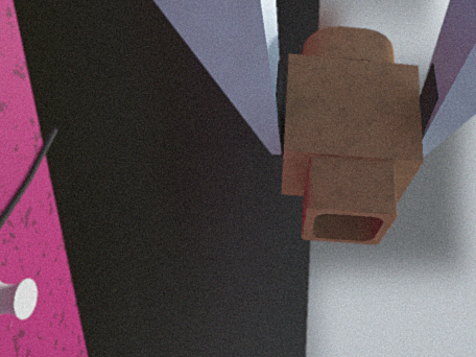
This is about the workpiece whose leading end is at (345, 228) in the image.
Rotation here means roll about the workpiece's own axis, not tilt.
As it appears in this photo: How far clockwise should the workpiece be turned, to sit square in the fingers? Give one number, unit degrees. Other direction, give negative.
-4.4

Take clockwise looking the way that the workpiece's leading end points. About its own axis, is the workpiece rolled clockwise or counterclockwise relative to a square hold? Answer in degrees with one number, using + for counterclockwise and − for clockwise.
4.4

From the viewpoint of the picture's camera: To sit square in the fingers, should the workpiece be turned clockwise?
no
